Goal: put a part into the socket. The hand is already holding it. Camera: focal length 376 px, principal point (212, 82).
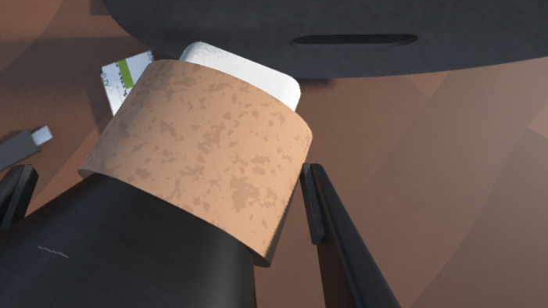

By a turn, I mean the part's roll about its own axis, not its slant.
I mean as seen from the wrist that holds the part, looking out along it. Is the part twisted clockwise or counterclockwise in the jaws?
Clockwise
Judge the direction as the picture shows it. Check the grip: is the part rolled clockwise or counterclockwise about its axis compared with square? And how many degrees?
Clockwise, 3°
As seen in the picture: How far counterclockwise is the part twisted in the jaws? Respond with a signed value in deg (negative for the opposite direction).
-3
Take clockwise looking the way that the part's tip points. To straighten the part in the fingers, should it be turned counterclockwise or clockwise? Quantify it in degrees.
Counterclockwise, 3°
